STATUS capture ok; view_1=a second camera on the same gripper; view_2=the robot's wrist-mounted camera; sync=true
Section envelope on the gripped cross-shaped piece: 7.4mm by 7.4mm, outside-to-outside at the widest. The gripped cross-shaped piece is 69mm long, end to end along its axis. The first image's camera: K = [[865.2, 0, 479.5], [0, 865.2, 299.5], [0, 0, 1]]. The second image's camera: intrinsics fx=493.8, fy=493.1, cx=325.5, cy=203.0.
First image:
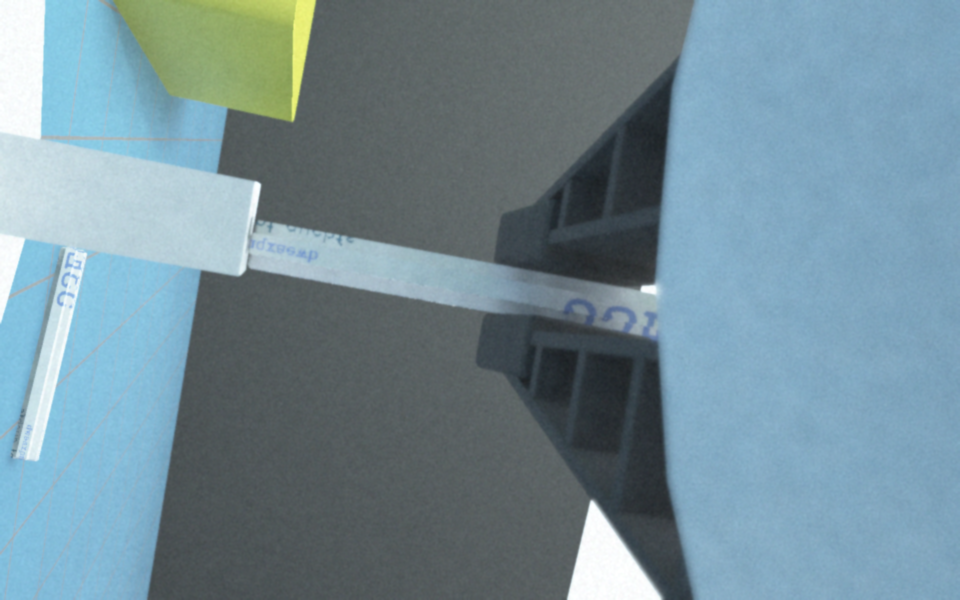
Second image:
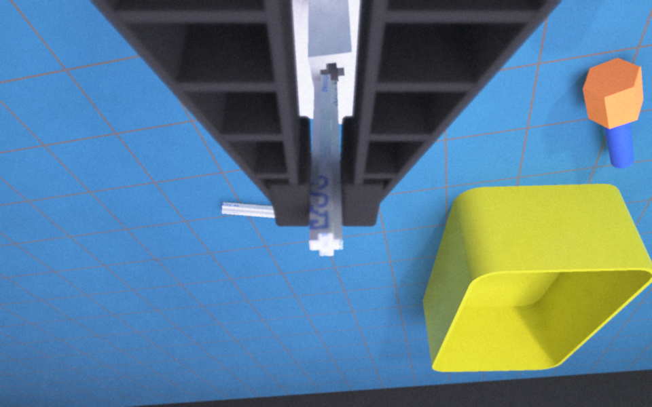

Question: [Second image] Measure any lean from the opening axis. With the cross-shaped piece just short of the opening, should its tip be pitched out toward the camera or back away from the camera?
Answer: Out toward the camera

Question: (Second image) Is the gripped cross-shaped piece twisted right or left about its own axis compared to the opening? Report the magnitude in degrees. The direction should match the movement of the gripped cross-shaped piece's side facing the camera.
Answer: 5° right

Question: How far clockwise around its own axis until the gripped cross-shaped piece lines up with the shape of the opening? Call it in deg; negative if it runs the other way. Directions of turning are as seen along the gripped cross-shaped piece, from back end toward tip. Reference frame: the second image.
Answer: -5

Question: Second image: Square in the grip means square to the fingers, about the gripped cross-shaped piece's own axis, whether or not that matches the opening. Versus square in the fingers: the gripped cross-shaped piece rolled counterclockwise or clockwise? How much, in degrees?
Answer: 2° counterclockwise

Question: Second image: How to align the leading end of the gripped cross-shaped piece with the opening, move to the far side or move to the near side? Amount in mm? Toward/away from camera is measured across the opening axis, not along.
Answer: 3.9 mm to the near side

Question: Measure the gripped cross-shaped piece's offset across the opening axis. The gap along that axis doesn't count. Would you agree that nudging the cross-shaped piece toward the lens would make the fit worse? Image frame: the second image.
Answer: No

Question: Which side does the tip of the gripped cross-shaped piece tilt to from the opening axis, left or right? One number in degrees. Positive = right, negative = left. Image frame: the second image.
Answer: 1
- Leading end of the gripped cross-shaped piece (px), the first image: (253, 244)
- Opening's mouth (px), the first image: (250, 228)
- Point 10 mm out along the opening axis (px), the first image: (316, 240)
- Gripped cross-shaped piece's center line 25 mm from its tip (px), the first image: (412, 273)
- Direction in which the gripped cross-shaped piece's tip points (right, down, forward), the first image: [-0.98, -0.18, -0.04]
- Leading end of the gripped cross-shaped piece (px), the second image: (326, 84)
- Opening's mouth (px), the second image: (332, 72)
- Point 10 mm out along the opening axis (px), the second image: (333, 94)
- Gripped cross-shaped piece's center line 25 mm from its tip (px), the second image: (326, 130)
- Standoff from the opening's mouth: 0.7 mm
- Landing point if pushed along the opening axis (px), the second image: (325, 82)
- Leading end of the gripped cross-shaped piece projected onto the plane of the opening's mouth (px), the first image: (248, 243)
